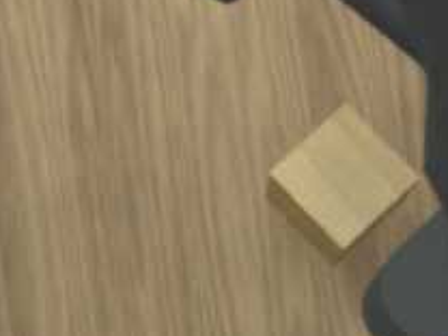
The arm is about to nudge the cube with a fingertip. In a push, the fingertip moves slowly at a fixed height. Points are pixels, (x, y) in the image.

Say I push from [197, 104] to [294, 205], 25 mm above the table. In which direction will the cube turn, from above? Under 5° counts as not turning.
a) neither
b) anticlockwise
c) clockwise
b
